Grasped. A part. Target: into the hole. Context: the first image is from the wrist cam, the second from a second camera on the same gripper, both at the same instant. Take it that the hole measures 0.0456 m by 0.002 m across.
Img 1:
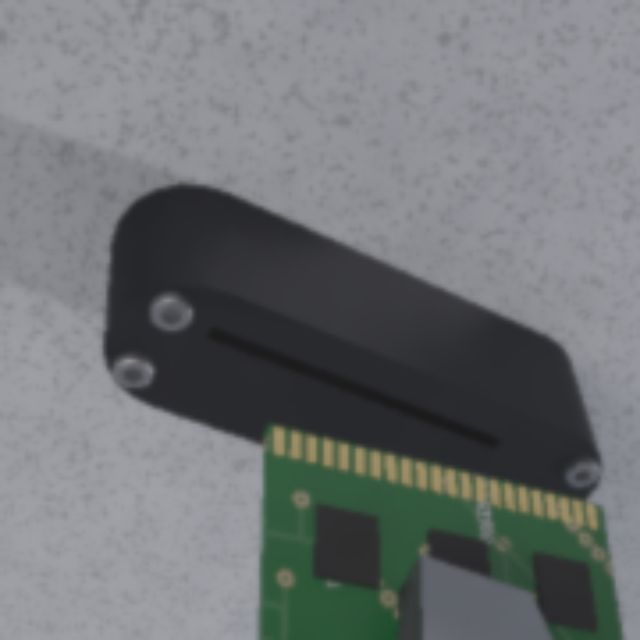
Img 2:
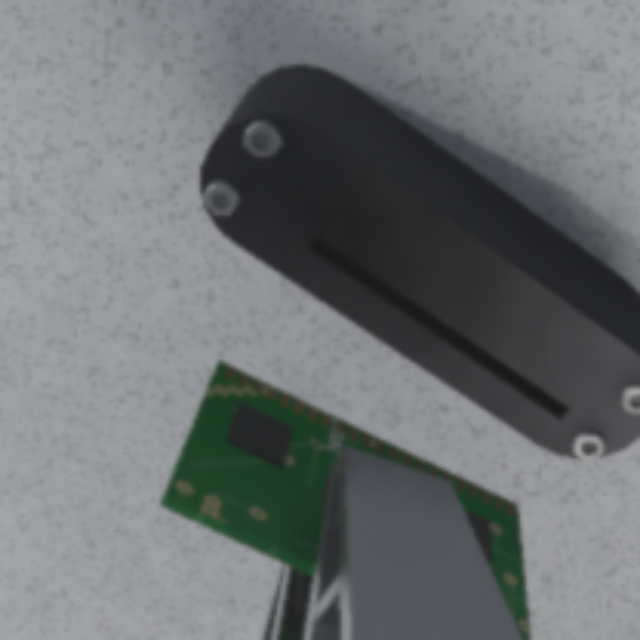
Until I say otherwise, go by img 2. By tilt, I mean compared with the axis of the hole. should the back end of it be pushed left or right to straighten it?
left

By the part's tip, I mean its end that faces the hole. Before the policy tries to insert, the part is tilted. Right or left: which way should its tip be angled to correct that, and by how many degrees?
Right, 3 degrees
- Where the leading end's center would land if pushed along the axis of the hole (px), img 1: (422, 359)
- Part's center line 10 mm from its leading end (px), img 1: (447, 540)

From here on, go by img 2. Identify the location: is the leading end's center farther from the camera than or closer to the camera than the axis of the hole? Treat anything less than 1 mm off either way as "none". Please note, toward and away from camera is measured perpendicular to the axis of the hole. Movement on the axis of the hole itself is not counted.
Farther

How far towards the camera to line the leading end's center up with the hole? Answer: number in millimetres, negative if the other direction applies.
6.3

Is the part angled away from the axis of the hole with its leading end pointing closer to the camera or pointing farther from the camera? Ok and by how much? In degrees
9° farther
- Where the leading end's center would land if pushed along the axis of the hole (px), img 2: (387, 358)
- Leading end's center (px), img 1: (442, 469)
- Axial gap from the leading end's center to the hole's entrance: 19.9 mm
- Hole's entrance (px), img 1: (363, 393)
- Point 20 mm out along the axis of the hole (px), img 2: (430, 411)

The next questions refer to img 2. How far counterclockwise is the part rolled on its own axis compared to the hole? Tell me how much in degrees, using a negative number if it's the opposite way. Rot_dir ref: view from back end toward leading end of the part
8
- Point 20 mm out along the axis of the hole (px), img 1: (378, 505)
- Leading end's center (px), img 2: (369, 438)
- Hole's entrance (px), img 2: (443, 331)

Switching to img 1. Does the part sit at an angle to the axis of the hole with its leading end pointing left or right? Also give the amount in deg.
5° right

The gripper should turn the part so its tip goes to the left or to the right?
So the tip goes to the left.
